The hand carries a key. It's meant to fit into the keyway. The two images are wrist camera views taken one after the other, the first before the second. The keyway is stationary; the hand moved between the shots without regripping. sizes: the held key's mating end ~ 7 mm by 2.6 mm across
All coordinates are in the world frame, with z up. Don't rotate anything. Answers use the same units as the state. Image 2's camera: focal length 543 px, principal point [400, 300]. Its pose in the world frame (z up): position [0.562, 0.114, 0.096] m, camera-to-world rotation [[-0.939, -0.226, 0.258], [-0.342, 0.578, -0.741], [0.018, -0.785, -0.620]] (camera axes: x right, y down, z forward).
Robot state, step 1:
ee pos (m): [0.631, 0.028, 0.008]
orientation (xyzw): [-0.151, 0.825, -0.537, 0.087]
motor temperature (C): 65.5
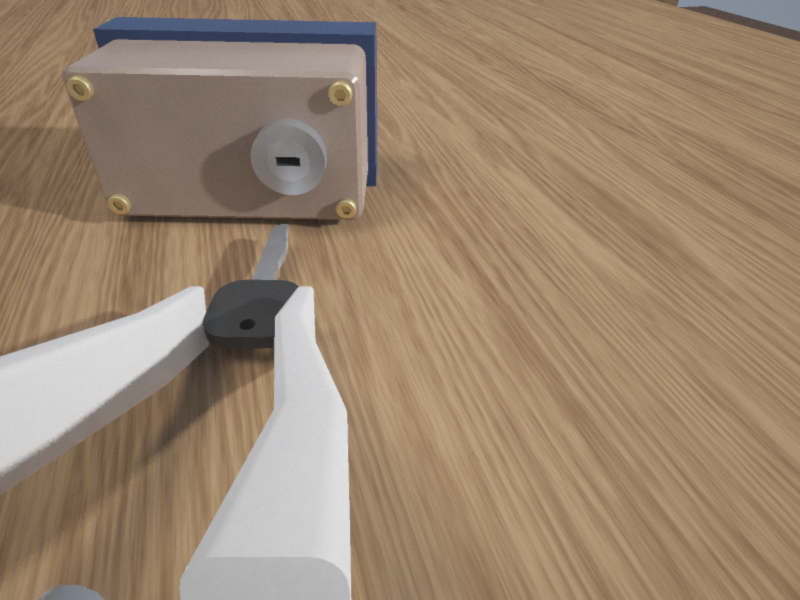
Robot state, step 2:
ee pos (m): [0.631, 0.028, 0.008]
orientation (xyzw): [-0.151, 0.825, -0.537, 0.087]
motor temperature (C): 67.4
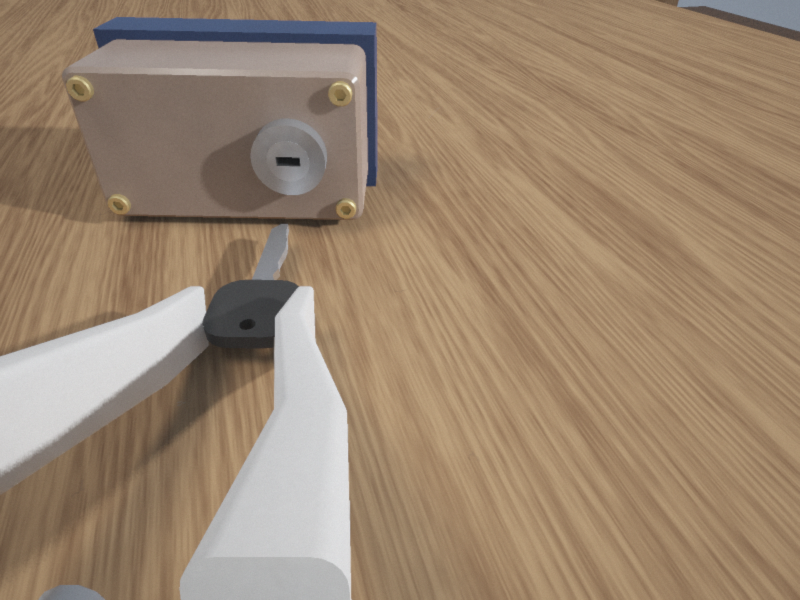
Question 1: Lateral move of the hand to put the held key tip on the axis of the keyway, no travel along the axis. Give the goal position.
[0.629, 0.027, 0.027]
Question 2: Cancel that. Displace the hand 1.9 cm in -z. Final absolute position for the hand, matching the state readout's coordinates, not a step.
[0.631, 0.028, -0.011]
